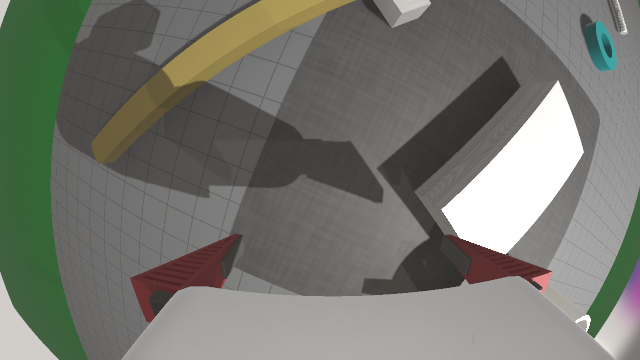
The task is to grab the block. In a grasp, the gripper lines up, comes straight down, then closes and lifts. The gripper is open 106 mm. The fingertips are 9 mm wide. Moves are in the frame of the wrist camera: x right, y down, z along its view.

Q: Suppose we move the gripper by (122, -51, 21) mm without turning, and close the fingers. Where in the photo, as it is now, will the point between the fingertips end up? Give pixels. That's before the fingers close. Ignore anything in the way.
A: (507, 155)

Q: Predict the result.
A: A finger hits the block on the way in.

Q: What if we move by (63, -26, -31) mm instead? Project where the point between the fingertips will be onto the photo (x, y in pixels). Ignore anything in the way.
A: (493, 196)

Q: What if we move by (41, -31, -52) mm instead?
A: (484, 188)
